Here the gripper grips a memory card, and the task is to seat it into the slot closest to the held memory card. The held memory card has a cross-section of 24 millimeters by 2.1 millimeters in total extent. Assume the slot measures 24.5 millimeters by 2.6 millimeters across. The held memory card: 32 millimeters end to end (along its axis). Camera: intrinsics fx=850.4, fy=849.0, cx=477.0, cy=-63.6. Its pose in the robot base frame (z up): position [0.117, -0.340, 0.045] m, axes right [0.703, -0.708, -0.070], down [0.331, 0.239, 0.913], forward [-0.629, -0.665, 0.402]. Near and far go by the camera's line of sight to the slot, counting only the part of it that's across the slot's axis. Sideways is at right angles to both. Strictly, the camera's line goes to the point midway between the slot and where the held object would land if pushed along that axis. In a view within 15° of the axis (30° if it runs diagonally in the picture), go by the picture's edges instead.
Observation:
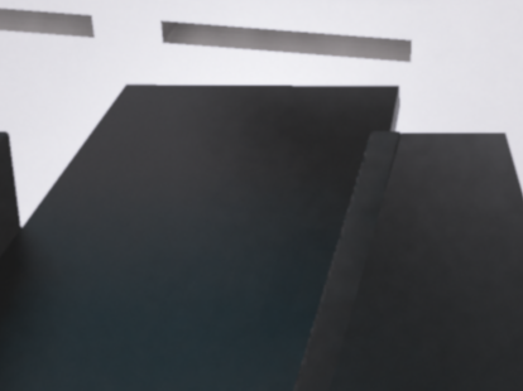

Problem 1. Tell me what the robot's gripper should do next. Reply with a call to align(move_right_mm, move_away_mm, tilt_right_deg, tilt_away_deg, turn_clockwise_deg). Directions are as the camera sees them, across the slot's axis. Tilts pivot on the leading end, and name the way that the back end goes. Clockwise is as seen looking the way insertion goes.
align(-0.1, 0.1, 0, 1, 4)

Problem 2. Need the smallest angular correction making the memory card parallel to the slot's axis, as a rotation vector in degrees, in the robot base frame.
[1, 0, 1]

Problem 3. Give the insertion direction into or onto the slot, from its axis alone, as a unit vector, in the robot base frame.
[-0.69, -0.73, 0.00]
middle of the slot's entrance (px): (286, 41)
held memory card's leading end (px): (264, 93)
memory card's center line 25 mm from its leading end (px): (161, 323)
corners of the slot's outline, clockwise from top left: (160, 20), (412, 39), (411, 62), (162, 43)
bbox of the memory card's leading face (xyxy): [126, 82, 400, 104]
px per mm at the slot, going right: 10.4
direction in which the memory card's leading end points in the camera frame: [0.02, -0.39, 0.92]
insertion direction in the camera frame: [0.03, -0.40, 0.92]
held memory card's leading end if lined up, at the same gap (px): (262, 93)
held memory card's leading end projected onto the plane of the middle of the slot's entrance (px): (288, 41)
